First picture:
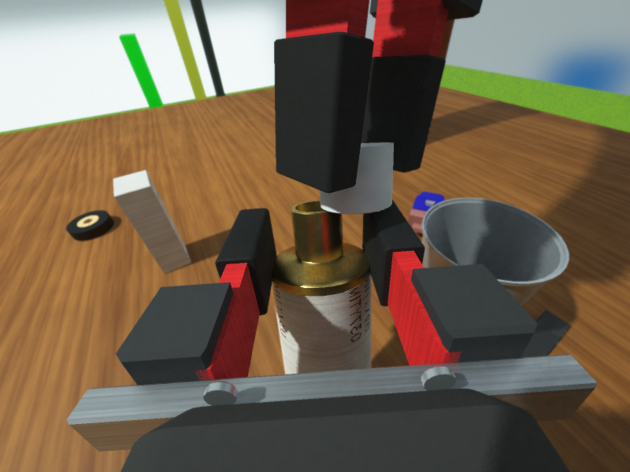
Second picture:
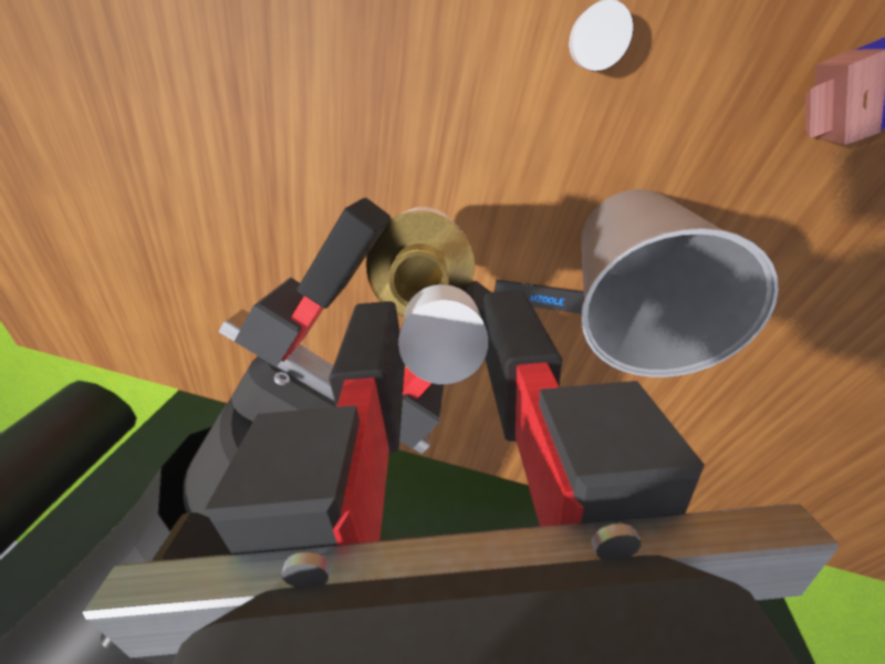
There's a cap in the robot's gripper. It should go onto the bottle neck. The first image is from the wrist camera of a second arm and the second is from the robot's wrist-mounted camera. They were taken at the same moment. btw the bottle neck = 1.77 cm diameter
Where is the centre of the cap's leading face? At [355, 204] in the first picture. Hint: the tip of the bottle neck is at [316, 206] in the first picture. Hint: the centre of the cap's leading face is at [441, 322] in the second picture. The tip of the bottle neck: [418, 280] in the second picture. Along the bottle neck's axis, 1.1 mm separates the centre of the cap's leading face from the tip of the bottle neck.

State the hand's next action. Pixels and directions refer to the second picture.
Move the cap 6.7 mm left and 12.4 mm up in the image. Then slide it straight on.
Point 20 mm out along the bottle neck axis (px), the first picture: [311, 145]
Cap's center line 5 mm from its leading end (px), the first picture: [355, 189]
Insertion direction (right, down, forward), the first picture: [0.07, 0.93, 0.35]
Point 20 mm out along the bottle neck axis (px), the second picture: [415, 297]
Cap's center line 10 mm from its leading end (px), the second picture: [442, 333]
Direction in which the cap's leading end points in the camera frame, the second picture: [-0.04, -0.33, 0.94]
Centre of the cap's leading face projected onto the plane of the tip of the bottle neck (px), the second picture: [441, 320]
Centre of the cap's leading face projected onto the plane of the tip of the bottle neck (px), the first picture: [355, 207]
